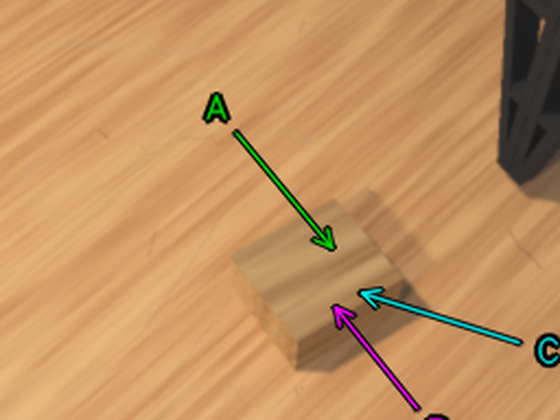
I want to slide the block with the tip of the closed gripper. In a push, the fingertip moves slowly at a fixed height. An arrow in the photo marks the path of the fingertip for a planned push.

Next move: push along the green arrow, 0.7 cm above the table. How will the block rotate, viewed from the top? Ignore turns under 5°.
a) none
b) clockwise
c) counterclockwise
b
